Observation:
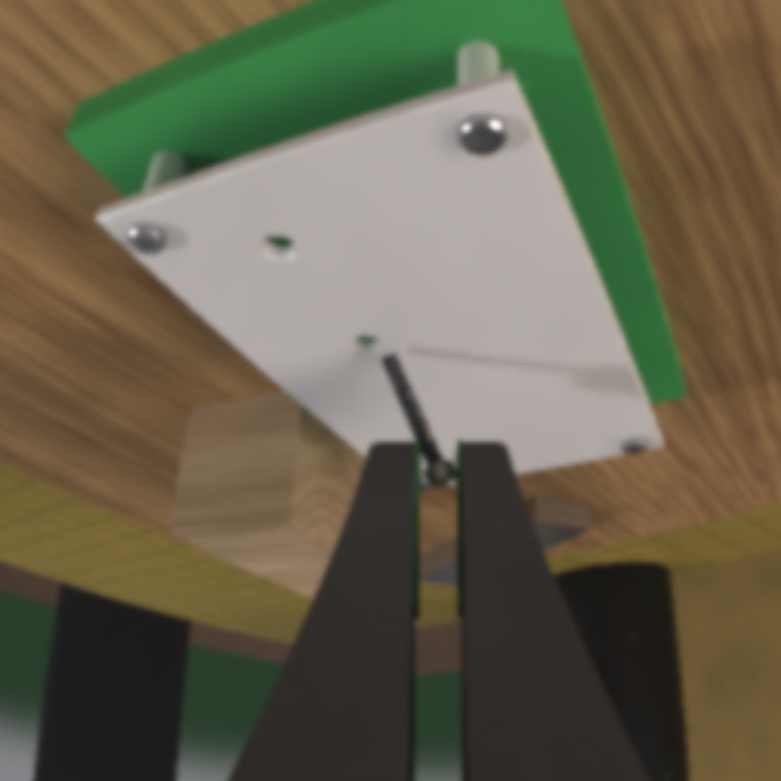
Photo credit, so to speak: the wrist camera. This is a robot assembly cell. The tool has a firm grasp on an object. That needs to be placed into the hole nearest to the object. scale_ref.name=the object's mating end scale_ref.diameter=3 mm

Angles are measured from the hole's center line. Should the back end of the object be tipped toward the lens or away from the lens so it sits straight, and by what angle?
Toward the lens, 8°
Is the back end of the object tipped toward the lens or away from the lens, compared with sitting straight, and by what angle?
Away from the lens, 8°
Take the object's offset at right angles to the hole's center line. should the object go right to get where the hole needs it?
no
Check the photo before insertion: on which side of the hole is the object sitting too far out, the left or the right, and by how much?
The right, 3.6 mm
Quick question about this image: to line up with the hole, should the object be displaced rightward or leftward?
It should be displaced leftward.
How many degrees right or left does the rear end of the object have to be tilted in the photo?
24° left.
